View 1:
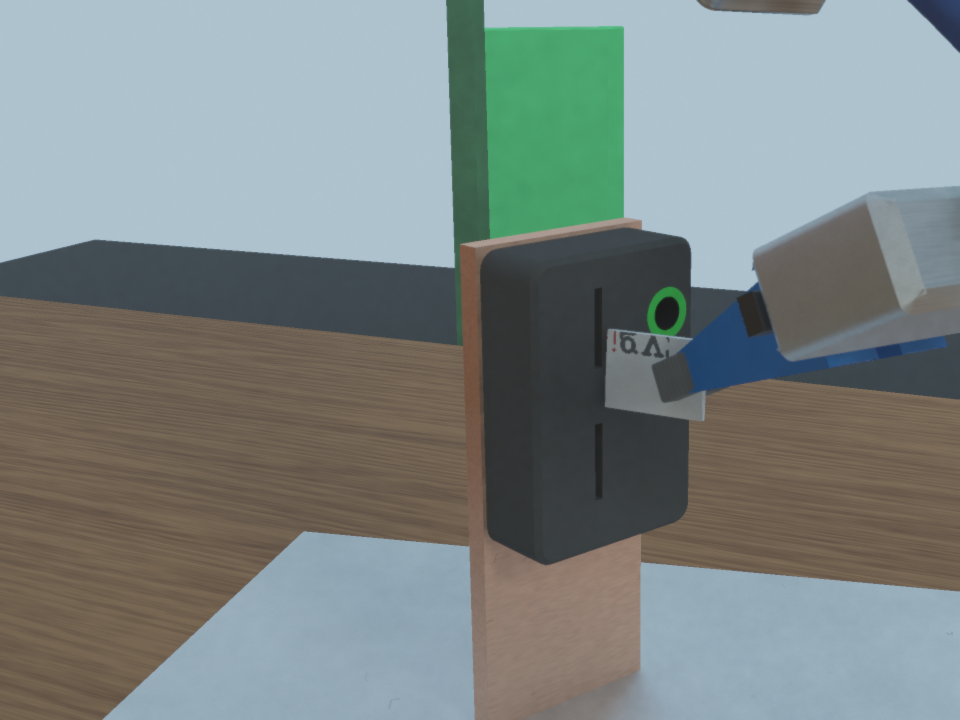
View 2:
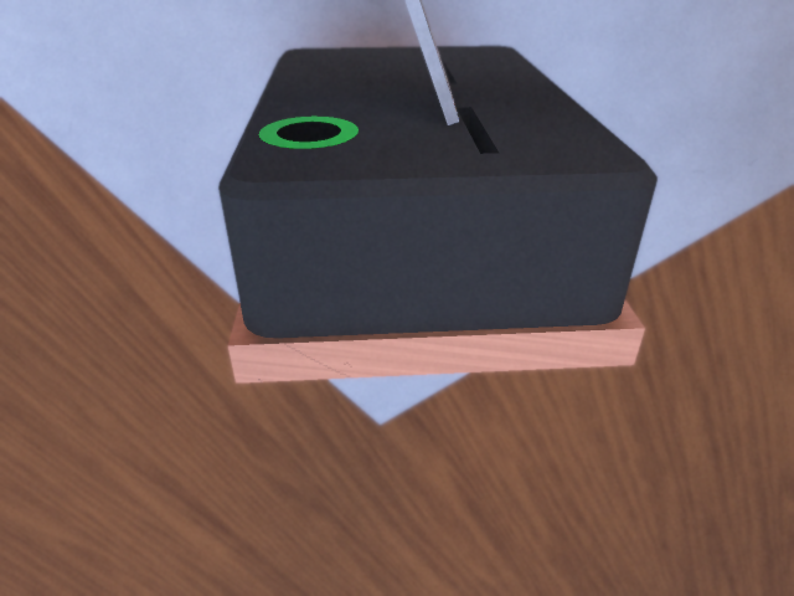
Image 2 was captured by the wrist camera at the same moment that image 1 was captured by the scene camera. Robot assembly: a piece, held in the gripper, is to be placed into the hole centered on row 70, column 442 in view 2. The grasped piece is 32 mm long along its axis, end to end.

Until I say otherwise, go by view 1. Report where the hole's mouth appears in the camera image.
[598, 461]

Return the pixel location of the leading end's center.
[607, 367]

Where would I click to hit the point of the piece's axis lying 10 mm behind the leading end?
[636, 371]

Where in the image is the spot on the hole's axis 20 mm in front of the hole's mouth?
[643, 478]

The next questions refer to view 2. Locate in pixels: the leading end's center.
[448, 103]

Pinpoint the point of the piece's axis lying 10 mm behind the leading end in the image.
[431, 51]

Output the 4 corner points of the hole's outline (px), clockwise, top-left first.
[430, 58], [442, 58], [457, 83], [443, 83]

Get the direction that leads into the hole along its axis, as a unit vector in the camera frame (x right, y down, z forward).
[0.00, 0.83, 0.56]

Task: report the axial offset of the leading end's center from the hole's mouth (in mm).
1

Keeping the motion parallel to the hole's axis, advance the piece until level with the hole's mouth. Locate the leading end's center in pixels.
[448, 107]

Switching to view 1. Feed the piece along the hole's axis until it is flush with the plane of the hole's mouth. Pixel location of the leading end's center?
[605, 367]

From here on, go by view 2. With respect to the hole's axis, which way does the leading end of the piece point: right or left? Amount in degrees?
21.2° right

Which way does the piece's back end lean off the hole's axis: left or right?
Left

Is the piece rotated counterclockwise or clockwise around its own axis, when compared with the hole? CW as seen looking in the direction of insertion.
Clockwise

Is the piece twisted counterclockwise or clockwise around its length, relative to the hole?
Clockwise

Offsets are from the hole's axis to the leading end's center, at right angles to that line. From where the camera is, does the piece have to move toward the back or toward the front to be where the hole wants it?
back

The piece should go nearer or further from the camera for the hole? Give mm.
Further, 30 mm.

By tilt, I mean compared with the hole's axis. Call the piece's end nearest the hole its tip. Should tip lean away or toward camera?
toward

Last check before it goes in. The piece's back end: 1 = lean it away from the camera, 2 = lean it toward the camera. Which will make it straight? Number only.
1

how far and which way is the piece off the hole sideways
2 mm right

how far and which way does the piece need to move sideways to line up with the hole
2 mm left

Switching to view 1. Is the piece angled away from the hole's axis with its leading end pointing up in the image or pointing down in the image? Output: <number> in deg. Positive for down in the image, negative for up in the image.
+9.0

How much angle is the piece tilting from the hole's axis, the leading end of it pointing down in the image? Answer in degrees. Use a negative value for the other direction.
+9.0
